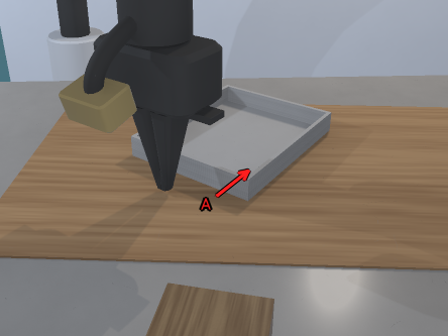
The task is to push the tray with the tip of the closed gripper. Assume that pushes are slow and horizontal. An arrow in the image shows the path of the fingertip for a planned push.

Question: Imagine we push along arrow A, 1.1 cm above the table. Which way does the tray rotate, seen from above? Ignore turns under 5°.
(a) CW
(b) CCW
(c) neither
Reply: b
